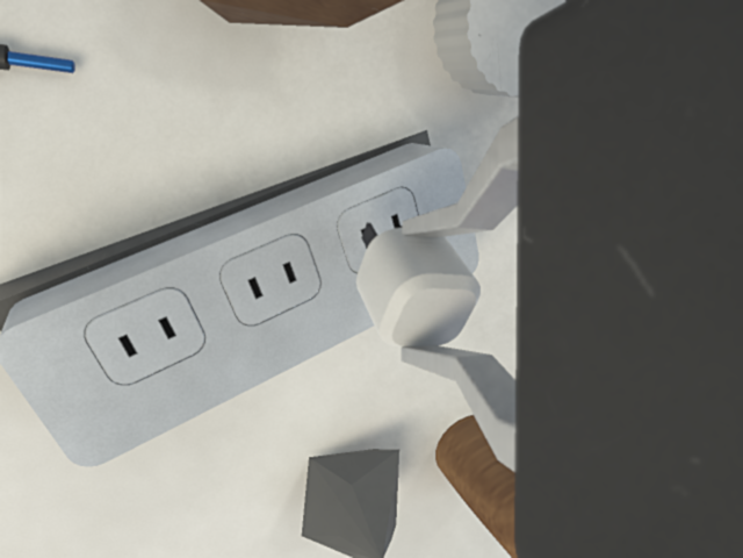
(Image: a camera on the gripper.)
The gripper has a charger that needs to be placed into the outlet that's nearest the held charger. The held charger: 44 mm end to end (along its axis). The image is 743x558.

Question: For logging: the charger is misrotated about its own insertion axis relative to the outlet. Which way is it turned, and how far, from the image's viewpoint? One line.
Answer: clockwise 26.9 degrees

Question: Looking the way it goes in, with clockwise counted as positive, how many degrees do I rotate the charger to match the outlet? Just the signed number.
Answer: -26.9

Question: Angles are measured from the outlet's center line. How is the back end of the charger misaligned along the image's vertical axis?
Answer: Tilted down

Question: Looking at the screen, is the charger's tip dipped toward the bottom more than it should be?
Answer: No

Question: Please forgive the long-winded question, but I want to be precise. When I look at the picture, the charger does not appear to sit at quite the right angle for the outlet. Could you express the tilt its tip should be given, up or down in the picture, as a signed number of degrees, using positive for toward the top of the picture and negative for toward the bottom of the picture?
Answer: -20.9°

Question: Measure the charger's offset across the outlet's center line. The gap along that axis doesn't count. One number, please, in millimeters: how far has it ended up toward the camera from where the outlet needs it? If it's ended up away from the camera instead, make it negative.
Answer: +6.3 mm
